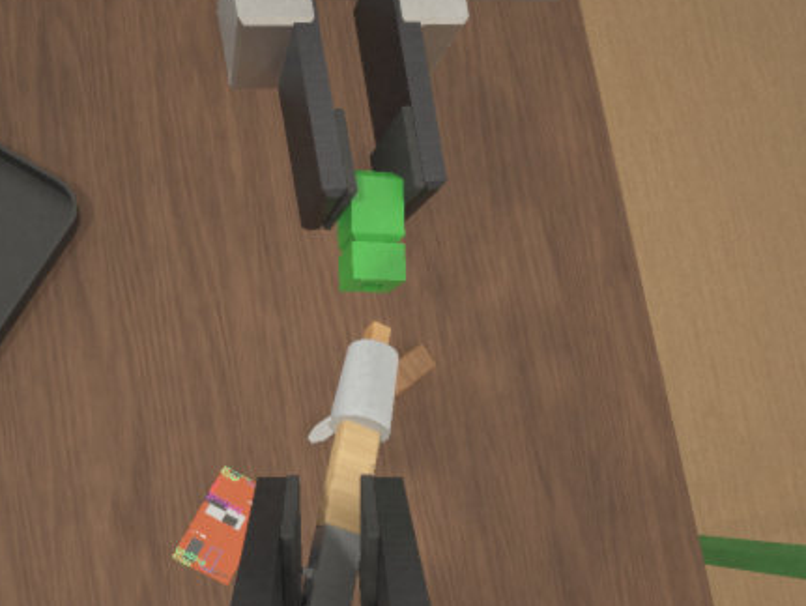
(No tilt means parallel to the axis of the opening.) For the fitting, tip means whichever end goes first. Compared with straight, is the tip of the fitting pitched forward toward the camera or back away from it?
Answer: The tip is pitched back away from the camera.
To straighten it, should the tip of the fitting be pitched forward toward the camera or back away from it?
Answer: The tip should be pitched forward toward the camera.
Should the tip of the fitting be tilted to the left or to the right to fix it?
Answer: The tip should be tilted to the left.
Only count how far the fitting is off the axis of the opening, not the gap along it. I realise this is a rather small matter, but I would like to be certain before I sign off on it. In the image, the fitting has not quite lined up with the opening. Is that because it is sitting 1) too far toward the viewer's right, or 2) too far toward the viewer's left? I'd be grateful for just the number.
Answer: 1
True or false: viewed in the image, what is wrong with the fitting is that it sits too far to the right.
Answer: True
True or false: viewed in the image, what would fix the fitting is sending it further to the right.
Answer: False
